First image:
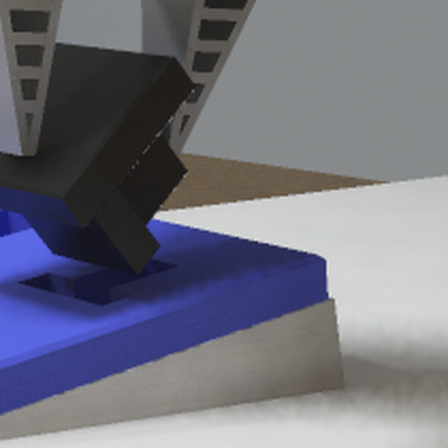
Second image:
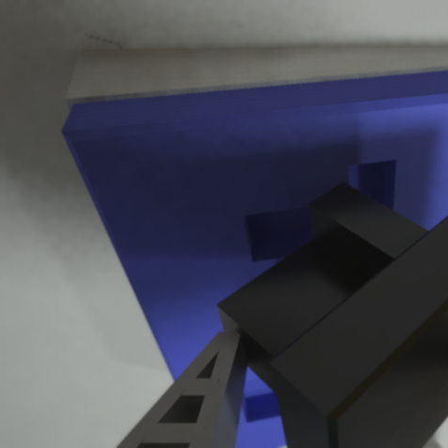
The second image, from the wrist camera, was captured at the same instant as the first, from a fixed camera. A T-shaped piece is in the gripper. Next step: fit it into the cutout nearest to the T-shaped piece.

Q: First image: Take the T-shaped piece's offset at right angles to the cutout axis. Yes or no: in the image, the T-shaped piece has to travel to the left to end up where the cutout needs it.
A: Yes
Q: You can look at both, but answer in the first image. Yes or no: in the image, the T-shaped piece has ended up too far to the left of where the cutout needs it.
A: No
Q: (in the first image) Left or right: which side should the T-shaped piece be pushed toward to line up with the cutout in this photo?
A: left
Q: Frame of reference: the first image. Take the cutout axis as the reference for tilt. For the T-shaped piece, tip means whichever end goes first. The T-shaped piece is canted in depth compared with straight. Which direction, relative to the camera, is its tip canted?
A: Away from the camera
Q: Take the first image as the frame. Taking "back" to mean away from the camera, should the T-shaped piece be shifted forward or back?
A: forward
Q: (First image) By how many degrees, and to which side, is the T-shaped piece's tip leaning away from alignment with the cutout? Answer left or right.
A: 26 degrees, right
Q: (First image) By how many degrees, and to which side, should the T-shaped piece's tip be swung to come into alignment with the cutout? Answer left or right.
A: 26 degrees, left
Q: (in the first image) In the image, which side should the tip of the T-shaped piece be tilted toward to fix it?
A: Left
